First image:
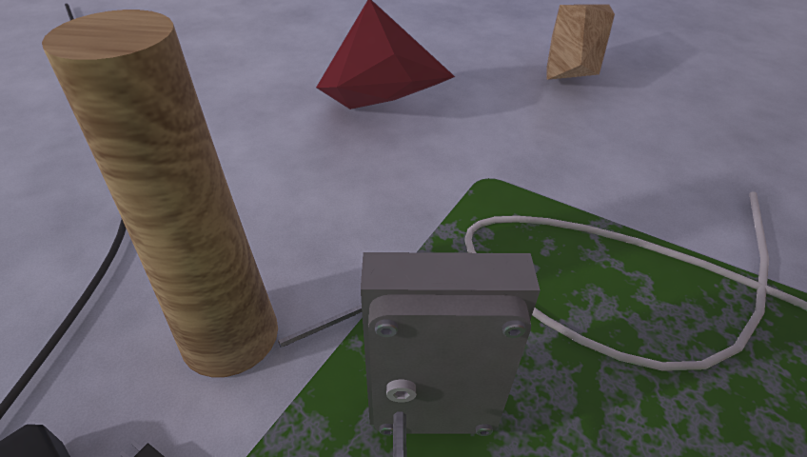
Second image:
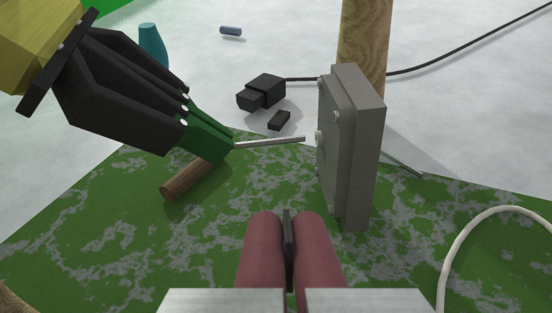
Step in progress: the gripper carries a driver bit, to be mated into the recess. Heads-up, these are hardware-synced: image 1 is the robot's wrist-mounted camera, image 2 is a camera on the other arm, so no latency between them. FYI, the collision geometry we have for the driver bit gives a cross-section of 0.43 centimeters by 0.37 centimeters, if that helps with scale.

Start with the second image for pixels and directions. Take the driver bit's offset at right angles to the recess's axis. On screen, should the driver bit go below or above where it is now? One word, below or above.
below
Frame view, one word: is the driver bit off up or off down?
up
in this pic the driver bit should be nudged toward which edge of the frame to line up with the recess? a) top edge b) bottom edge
b
